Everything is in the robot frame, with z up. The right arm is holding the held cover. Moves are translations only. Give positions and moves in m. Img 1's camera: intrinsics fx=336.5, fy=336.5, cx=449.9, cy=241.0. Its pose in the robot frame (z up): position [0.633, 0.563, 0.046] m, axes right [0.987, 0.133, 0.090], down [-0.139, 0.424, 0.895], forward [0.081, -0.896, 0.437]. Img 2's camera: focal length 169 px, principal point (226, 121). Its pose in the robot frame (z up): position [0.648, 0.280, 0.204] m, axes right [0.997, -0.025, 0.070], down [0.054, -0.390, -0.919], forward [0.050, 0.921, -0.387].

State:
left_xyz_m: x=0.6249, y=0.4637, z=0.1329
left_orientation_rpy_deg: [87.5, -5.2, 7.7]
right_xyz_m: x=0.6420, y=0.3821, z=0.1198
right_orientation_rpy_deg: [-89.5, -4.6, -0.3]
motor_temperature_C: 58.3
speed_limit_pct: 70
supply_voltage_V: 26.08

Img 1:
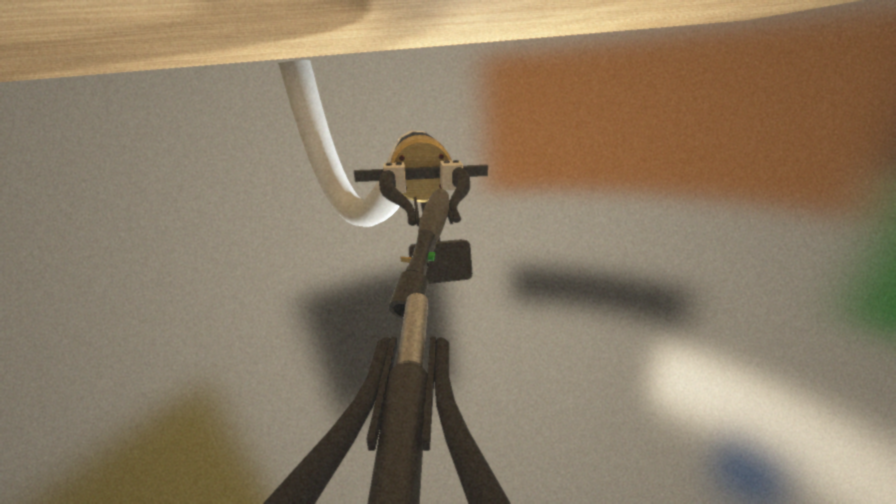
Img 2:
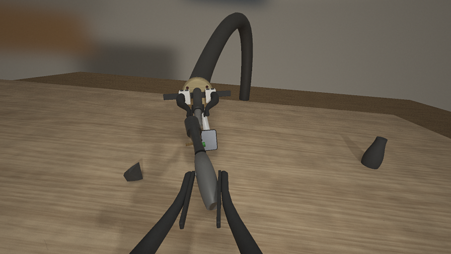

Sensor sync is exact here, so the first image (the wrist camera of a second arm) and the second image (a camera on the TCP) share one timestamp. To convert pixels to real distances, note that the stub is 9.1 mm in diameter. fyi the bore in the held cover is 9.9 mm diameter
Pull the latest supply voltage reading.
26.08 V

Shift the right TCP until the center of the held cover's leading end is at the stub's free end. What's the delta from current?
x=0.0069, y=0.0038, z=-0.0081
